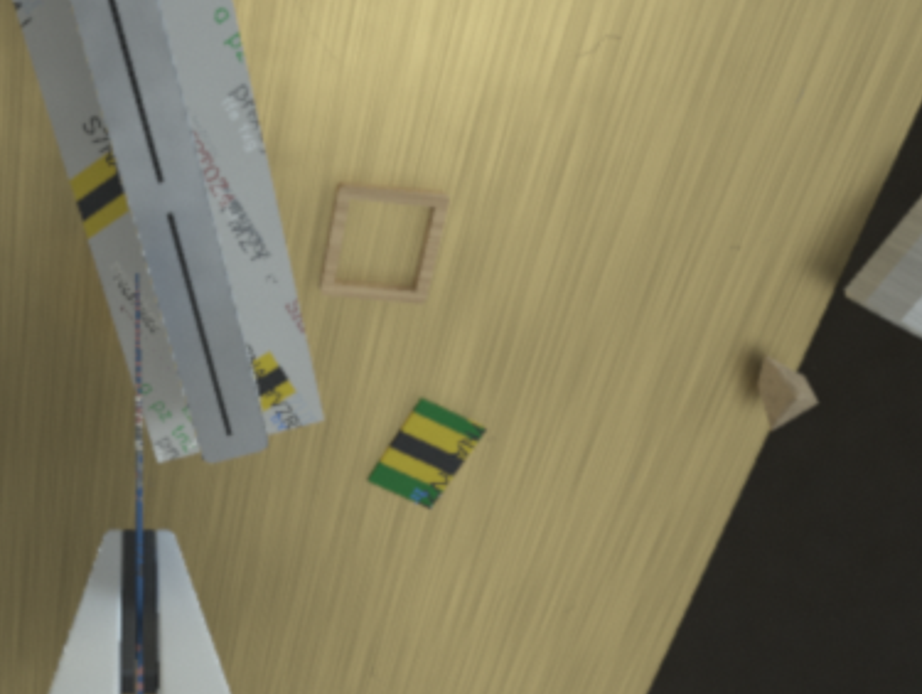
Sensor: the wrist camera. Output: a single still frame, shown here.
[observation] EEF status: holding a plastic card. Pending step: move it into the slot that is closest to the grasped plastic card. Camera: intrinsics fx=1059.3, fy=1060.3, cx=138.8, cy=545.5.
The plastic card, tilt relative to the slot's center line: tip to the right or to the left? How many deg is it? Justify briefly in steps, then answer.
Tip at (137, 392)
50 mm back along its center line: (138, 498)
If it were straight, that would be at (134, 501)
The difference has a component of 4.0 px to the right
At about 5.42 px/mm, that's 4.0 / 5.42 = 0.7 mm
Its back end leans asin(0.7 / 50) = 1° that way, so its tip points to the left
So: 1° left
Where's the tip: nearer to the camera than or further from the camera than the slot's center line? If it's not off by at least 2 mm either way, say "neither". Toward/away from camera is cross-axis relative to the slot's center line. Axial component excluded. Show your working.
Tip at (137, 392), slot at (201, 330)
Gap along the axis ≈ 8.5 mm
Pushed straight in, it lands at (137, 377)
Its miss has a component of 43.5 px further from the camera
Scale that way ≈ 4.14 px/mm
Offset = 43.5 / 4.14 = 10.5 mm
So: further
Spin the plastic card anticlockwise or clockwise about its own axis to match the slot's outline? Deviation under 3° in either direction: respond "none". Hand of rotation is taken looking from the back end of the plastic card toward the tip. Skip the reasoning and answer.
anticlockwise
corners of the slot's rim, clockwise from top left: (167, 217), (173, 216), (231, 431), (226, 433)
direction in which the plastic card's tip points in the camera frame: [-0.01, -0.52, 0.86]
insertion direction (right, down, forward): [0.01, -0.53, 0.85]
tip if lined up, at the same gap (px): (202, 344)
